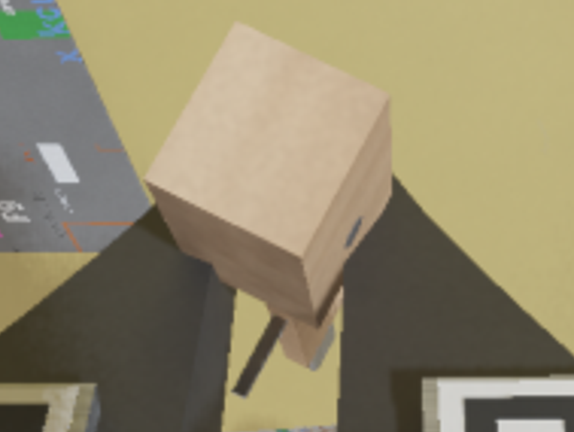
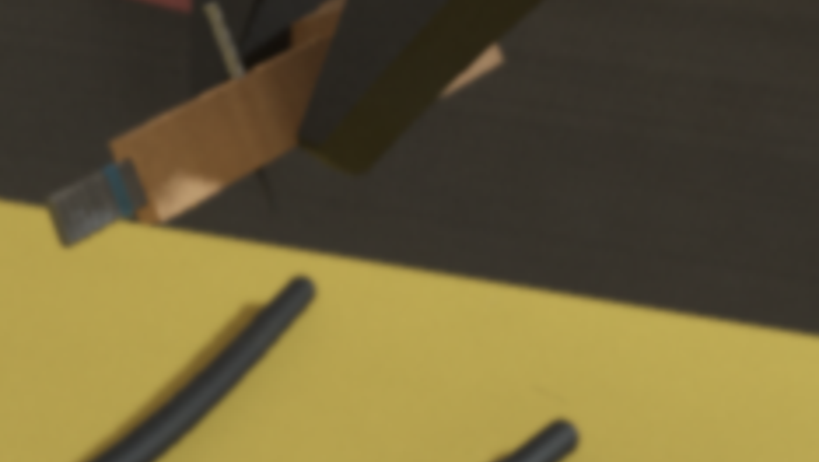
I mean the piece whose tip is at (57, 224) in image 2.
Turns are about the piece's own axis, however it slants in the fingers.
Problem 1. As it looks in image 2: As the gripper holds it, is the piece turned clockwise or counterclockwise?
Counterclockwise

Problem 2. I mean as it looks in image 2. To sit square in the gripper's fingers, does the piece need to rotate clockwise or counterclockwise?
Clockwise

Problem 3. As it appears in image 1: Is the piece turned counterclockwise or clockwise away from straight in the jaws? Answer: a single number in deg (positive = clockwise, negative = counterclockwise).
+27.8
